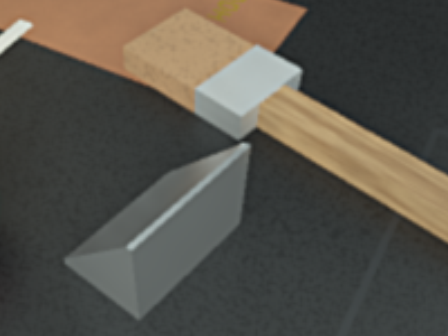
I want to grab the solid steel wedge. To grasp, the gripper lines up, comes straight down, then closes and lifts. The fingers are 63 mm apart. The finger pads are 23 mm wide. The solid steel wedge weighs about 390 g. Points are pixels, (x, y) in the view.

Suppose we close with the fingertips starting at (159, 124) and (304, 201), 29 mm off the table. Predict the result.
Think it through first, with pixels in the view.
Way in: clear.
The fingers overlap it by 12 mm from their tips.
Width at the pads: 13 mm
Once gripped, the pads press on it about 20° from head-on.
Weight: about 390 g
Center of mass: (164, 226), 26 mm horizontally from the middle of where it's gripped
That's more twist than the pads can resist.
Answer: It swings in the fingers, since they grip too far from its center of mass.
